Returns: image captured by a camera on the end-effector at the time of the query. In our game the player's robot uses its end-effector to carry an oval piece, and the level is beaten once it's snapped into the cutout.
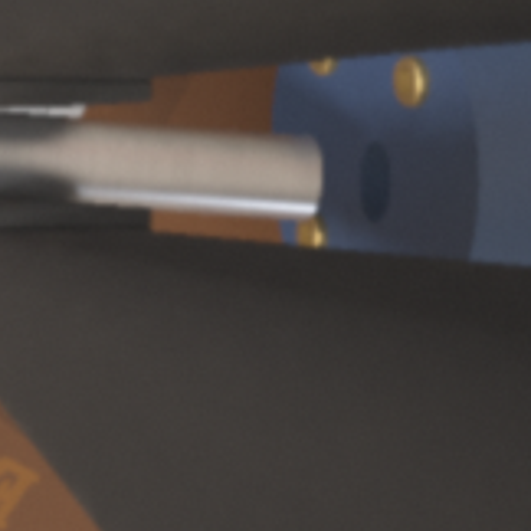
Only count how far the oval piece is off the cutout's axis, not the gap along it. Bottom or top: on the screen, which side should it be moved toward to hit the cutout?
bottom
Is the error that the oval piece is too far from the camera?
No
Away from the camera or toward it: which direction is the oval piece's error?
Toward the camera.
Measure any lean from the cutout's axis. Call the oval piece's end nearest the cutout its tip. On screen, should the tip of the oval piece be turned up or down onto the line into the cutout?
up
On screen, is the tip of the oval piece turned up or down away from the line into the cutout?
down
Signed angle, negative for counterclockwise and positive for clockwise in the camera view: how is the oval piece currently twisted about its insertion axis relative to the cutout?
-13.0°
